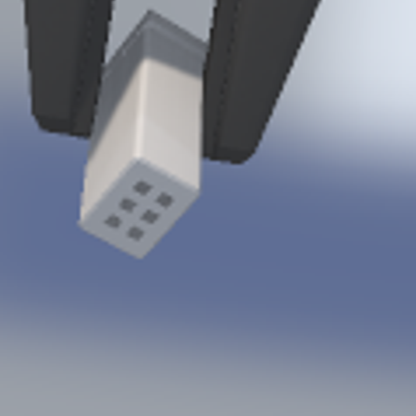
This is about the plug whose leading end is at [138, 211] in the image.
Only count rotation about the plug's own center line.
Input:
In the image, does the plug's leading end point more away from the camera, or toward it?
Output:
Toward
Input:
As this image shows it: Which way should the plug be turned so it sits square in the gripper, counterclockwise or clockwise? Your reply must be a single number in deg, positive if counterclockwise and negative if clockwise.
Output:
25
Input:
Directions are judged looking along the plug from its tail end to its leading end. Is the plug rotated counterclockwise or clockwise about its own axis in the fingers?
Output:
Counterclockwise
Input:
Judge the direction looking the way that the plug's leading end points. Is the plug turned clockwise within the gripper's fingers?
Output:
No
